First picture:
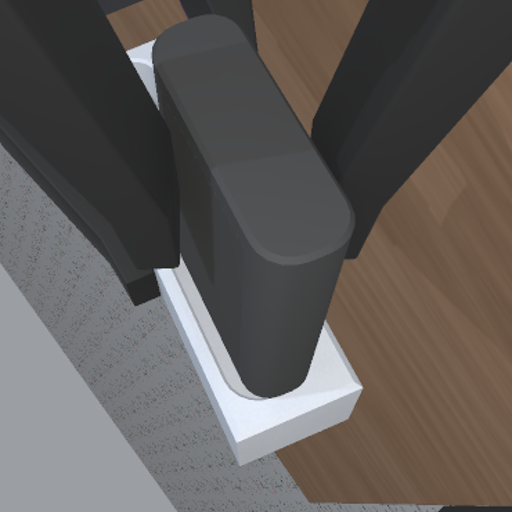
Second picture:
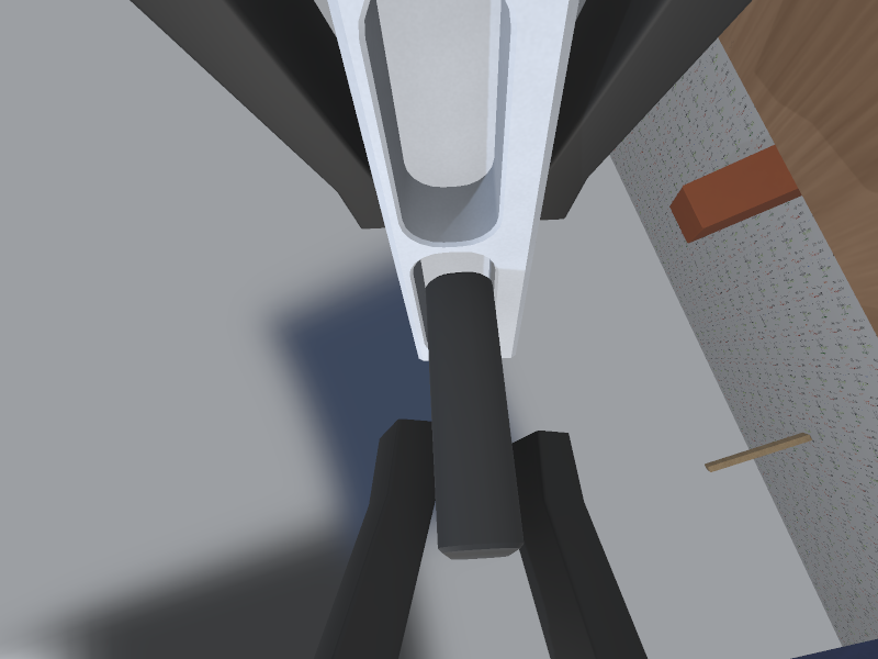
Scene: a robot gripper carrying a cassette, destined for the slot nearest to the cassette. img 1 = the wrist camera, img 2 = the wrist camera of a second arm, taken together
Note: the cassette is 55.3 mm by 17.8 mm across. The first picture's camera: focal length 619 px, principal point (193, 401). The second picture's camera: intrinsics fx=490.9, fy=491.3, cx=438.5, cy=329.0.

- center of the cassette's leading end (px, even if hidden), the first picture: (241, 305)
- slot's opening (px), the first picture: (232, 298)
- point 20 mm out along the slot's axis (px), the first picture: (228, 258)
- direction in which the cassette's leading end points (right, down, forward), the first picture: [0.06, 0.33, 0.94]
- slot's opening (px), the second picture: (456, 312)
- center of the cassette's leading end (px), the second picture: (460, 321)
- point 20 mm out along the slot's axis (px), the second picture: (458, 375)
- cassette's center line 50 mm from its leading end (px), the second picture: (475, 494)
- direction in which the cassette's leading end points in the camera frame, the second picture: [-0.05, -0.89, 0.45]
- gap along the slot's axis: 1.1 mm
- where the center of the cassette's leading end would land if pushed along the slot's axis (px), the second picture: (460, 318)
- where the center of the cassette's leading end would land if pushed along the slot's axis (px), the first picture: (241, 307)
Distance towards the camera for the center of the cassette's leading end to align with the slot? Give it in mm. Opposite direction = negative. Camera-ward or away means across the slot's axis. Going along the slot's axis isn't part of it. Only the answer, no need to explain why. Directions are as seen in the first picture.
-3.0
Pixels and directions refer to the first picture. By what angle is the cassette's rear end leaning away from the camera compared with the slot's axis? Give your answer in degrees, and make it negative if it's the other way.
+1
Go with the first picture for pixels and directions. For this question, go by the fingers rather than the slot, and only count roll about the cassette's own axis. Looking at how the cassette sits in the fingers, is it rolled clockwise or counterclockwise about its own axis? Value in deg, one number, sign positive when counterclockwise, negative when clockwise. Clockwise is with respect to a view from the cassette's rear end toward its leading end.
+23
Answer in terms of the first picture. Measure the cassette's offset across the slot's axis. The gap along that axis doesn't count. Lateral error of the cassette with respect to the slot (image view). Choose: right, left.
Right
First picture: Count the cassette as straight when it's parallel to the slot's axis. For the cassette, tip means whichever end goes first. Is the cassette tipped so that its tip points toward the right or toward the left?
Its tip points toward the left.
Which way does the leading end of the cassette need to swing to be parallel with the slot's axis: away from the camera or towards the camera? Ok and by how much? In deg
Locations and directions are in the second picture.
0 deg
